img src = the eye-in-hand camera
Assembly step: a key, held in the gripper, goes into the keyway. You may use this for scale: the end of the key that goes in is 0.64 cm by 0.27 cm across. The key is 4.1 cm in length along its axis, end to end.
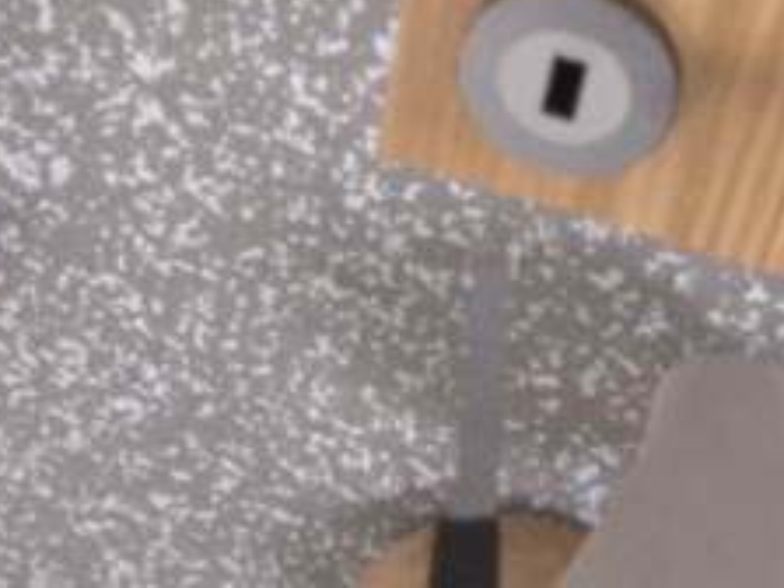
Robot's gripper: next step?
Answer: Swing the key's rear end 14° left and 6° closer to the camera, pivoting on its tip. Roll it 10° clockwise, as seen from its rear end. Shift the key 5.3 mm closer to the camera. Then slide it straight in.

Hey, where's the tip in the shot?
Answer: (494, 259)

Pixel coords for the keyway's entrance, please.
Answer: (564, 88)

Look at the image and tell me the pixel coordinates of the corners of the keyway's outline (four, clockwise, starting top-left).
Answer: (553, 52), (589, 63), (574, 123), (539, 112)

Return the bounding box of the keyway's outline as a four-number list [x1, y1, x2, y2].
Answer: [539, 52, 589, 123]

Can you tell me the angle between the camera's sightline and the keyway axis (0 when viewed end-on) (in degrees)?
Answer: 40°

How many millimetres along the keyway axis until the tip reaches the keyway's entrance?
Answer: 16.4 mm

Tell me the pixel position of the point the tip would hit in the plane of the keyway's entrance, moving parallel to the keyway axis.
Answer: (543, 128)
